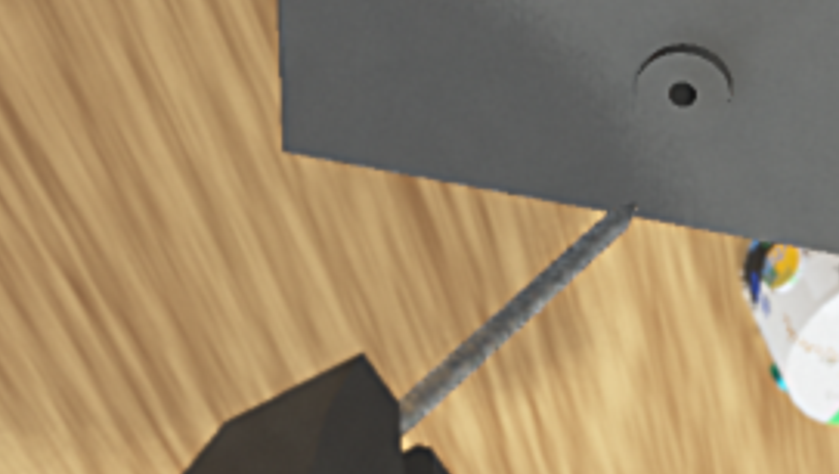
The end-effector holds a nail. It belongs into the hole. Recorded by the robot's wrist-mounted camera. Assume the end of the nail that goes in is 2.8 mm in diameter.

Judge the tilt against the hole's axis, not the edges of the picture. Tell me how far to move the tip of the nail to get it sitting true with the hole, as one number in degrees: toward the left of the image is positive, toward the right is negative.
18°
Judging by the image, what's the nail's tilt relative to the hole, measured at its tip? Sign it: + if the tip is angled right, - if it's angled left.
18°
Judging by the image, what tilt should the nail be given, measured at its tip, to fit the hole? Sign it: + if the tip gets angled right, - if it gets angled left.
-18°
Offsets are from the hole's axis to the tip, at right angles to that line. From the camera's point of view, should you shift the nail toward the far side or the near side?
The near side
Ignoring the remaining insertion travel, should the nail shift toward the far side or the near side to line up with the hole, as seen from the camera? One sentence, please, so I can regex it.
It should shift toward the near side.
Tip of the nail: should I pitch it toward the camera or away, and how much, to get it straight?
Toward, 5°
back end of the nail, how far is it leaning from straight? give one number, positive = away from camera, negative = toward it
-5°
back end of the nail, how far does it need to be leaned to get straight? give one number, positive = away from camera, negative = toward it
+5°
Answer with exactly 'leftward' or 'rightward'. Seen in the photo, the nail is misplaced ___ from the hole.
leftward
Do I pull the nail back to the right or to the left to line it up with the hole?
right
